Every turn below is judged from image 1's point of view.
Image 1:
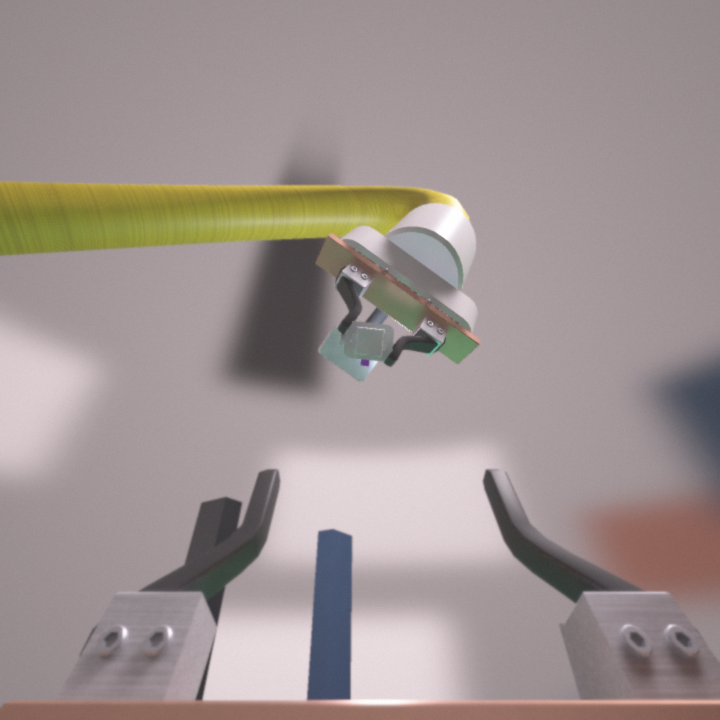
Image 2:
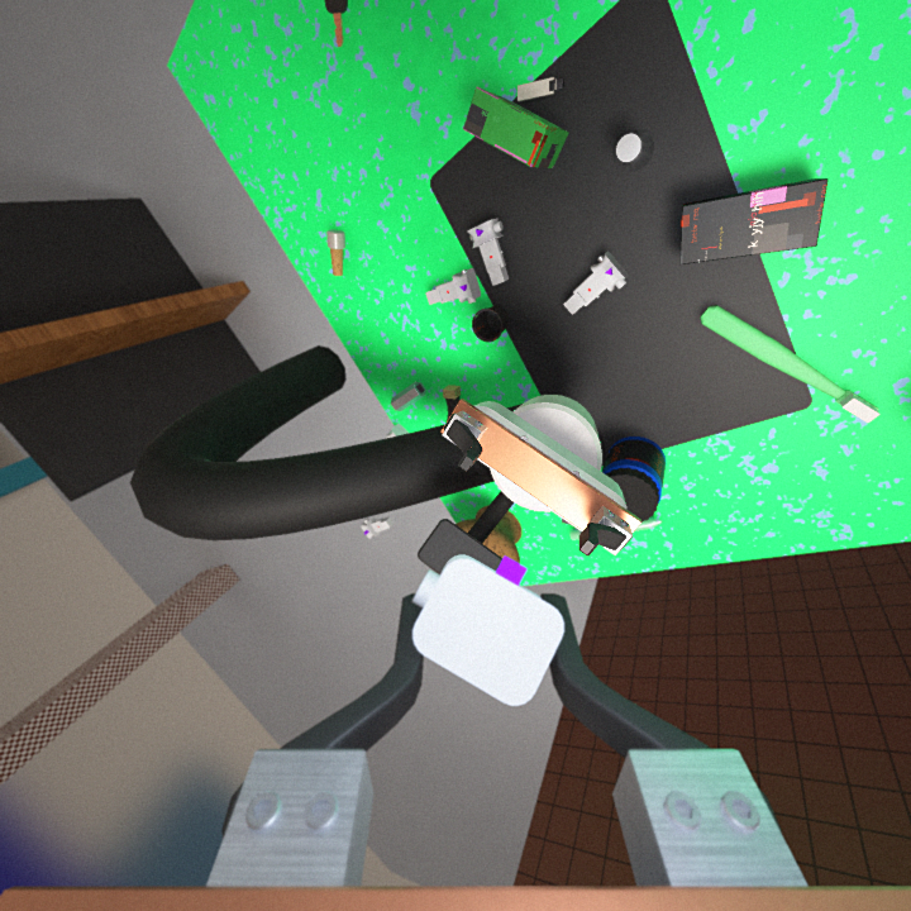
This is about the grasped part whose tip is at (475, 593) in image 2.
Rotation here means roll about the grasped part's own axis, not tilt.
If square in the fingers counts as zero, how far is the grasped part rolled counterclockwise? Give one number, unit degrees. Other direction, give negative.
29

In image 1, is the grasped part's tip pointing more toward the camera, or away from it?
Toward
